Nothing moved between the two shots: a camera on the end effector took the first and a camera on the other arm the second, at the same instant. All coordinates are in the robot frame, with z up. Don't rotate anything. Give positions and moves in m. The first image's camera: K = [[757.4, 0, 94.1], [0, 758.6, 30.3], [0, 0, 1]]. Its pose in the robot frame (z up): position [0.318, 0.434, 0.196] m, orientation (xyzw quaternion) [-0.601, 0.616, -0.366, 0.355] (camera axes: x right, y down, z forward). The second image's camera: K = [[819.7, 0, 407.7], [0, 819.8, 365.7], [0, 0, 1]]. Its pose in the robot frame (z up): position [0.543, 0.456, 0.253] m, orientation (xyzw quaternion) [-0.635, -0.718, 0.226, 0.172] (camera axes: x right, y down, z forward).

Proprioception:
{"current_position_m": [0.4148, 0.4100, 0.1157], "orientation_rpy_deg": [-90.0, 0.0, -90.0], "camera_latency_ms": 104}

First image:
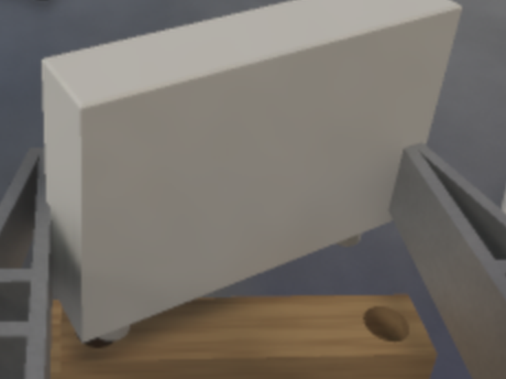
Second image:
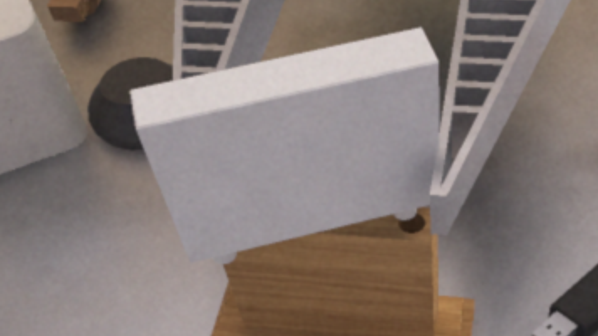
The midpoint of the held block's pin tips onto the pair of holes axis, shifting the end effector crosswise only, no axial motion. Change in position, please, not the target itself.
[-0.0079, 0.0000, 0.0000]

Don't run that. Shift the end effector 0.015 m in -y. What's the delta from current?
[0.0000, -0.0150, 0.0000]
